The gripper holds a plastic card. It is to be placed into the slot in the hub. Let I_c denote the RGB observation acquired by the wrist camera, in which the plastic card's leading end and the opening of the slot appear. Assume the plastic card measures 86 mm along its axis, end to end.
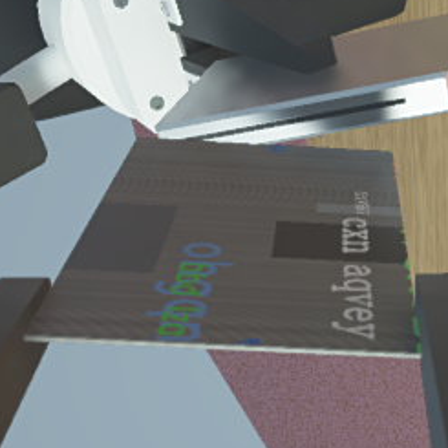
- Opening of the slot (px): (285, 122)
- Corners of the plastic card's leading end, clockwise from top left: (144, 136), (385, 150), (385, 154), (144, 140)
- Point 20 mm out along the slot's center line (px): (263, 157)
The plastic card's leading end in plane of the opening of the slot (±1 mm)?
No
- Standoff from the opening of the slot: 9 mm
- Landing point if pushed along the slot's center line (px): (275, 130)
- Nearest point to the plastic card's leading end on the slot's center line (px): (276, 137)
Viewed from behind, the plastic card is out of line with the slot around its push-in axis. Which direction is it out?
Clockwise
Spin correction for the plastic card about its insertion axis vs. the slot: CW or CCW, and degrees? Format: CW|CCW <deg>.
CCW 17.4
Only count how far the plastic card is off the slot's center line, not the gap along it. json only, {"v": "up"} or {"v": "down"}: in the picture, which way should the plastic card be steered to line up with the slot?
{"v": "up"}
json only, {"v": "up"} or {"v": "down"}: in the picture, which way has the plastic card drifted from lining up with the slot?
{"v": "down"}
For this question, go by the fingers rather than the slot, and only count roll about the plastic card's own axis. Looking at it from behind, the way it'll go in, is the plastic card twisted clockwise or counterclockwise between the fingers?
clockwise
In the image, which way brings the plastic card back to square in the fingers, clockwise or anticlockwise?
anticlockwise
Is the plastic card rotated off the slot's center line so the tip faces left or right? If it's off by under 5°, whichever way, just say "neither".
Left
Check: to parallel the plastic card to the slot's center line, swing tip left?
No
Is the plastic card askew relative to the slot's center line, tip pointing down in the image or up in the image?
Down
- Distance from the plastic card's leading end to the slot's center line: 3 mm
